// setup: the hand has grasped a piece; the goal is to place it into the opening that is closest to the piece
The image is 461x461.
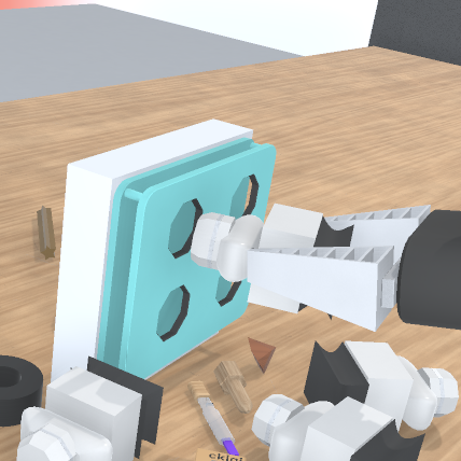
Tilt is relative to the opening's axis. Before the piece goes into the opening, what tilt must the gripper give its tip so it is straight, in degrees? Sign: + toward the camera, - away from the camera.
-18°
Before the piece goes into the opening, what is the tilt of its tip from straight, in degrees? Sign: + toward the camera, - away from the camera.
+18°
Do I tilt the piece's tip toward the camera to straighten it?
No.
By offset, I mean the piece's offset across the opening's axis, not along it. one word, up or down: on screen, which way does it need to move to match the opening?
up
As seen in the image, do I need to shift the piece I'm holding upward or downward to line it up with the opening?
upward
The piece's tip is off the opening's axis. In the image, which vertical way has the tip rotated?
Down
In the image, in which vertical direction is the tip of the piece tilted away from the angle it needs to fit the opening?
Down
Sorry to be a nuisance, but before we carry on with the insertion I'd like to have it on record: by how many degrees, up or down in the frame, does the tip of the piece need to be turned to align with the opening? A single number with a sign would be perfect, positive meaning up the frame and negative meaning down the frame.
+7°
